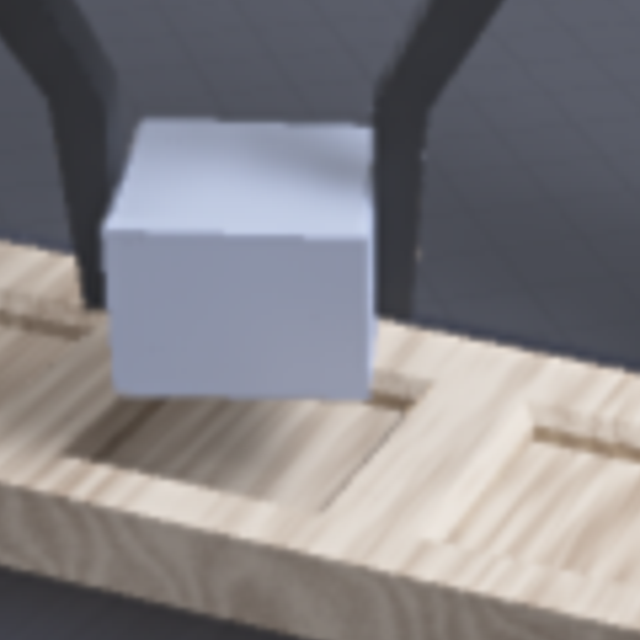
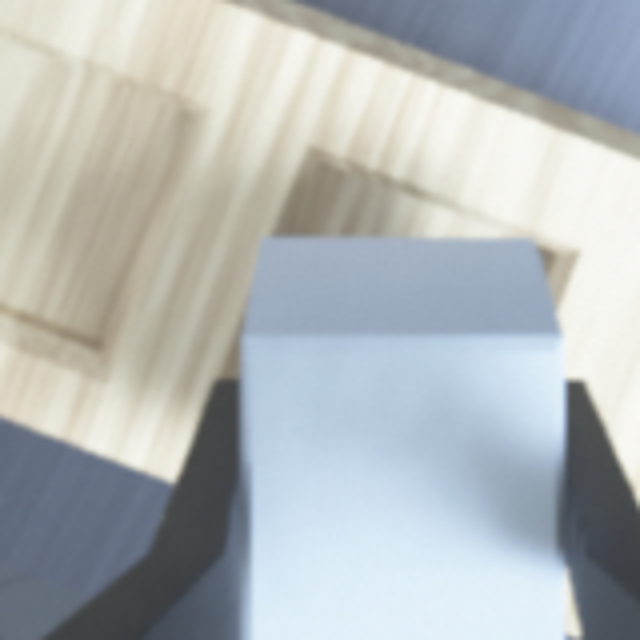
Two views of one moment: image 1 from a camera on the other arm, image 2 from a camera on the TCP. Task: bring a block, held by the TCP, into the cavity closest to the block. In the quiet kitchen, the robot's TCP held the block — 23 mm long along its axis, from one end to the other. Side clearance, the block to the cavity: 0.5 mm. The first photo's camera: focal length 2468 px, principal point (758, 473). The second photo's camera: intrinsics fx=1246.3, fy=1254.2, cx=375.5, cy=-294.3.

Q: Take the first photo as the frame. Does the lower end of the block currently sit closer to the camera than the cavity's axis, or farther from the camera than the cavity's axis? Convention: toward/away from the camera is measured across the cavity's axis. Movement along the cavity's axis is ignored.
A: farther

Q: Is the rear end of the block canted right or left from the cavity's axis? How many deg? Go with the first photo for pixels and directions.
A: 0 deg

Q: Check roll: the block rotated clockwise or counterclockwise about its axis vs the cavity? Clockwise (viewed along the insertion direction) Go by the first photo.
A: counterclockwise

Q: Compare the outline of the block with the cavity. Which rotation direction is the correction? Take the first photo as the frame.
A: Clockwise
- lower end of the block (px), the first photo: (255, 342)
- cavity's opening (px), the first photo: (254, 416)
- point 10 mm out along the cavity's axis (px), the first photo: (250, 344)
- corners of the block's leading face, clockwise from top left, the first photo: (156, 287), (376, 294), (362, 402), (124, 396)
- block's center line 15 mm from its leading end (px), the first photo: (251, 230)
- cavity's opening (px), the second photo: (392, 335)
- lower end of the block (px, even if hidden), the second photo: (397, 369)
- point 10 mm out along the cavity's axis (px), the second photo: (393, 382)
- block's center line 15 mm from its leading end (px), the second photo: (401, 453)
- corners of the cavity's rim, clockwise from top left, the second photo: (317, 166), (560, 259), (467, 504), (224, 411)
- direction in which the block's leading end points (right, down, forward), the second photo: [-0.01, 0.00, 1.00]
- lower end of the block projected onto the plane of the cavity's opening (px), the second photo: (396, 324)
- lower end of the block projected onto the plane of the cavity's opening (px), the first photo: (258, 411)
